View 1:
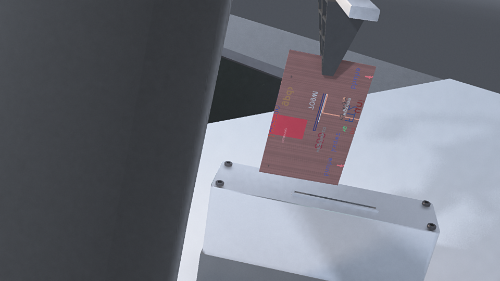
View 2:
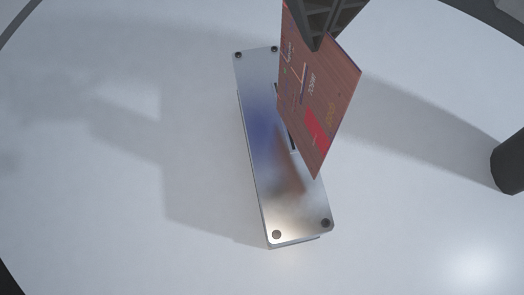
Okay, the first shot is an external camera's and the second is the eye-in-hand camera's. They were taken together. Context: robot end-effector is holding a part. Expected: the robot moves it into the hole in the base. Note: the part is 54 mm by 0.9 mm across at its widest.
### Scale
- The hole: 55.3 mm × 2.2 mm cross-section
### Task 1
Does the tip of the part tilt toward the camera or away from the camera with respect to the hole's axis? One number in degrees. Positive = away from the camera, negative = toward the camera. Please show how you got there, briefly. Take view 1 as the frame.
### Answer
If it were straight, the part would be seen about 63° from end-on
It's seen about 61° from end-on
Its rear end leans 63 - 61 = 2° toward the camera, so its tip points away from the camera
Final answer: 2

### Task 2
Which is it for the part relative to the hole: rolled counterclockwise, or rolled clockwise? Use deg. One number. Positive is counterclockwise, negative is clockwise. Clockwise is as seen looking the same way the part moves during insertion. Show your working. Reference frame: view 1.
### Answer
Across its tip, its midline runs from (261, 172) to (335, 184)
Matched to the hole, that would run from (261, 168) to (335, 188)
So it's rolled about 10° counterclockwise
Final answer: 10

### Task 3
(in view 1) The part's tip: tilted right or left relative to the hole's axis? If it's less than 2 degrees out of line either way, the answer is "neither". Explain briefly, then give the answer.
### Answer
Tip at (298, 178)
50 mm back along its center line: (317, 111)
If it were straight, that would be at (312, 109)
The difference has a component of 5.8 px right
At about 1.59 px/mm, that's 5.8 / 1.59 = 3.6 mm
Its rear end leans asin(3.6 / 50) = 4° that way, so its tip points left
Final answer: Left

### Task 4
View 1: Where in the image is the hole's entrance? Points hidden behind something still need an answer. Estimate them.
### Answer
(335, 199)

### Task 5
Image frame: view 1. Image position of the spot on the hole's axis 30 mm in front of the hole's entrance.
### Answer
(344, 160)

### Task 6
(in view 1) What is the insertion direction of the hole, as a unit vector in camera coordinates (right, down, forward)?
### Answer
[-0.14, 0.90, 0.41]

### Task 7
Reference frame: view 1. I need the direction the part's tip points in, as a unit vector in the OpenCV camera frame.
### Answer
[-0.20, 0.87, 0.45]

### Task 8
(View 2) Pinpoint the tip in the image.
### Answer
(294, 141)

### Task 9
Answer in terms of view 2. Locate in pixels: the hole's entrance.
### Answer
(284, 113)

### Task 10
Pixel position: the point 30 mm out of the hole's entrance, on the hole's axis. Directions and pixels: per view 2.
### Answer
(286, 87)

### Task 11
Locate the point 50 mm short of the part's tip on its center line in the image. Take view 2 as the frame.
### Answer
(305, 87)

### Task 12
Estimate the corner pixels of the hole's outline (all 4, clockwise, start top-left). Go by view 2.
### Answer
(273, 83), (276, 82), (295, 149), (292, 149)

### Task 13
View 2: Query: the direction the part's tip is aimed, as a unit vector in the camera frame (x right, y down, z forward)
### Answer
[0.01, 0.47, 0.88]

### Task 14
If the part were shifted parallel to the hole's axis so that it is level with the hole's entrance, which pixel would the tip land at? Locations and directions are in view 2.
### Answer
(293, 148)

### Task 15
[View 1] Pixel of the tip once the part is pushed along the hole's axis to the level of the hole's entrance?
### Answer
(295, 191)

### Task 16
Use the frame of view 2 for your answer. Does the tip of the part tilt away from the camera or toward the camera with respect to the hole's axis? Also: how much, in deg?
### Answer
Toward, 4 degrees

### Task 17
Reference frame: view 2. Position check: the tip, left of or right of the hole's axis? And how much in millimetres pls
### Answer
Right, 9.3 mm

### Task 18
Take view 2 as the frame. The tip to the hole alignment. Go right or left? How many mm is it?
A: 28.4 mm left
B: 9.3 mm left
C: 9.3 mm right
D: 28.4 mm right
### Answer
B
